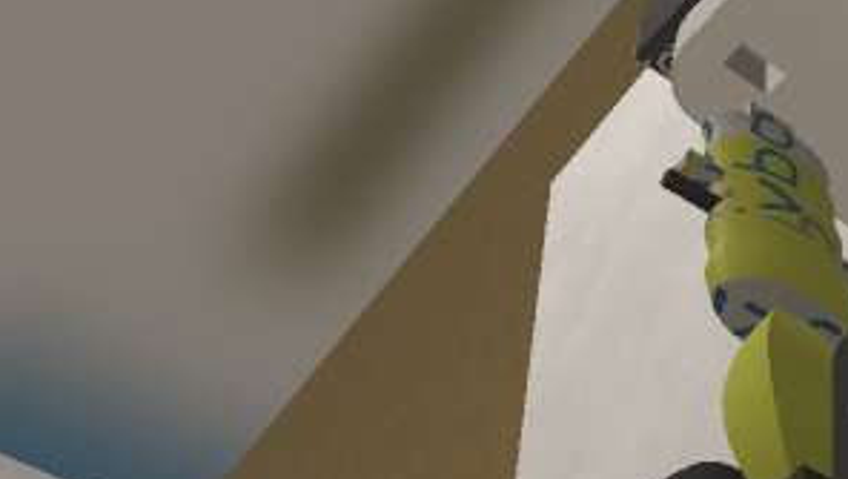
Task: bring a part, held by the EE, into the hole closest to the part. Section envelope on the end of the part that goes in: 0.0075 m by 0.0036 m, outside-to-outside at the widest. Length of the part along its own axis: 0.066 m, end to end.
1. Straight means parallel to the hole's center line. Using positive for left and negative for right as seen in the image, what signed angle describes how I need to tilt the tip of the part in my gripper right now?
-4°
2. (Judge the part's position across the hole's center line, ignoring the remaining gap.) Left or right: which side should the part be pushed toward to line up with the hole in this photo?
left
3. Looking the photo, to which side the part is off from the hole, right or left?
Right
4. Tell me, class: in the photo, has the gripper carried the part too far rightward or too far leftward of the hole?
It has carried it too far rightward.
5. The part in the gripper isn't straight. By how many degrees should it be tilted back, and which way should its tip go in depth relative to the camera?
2°, tip toward the camera
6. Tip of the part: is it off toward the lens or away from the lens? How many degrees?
Away from the lens, 2°
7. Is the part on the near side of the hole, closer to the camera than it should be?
No
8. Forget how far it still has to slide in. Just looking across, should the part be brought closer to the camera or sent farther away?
closer
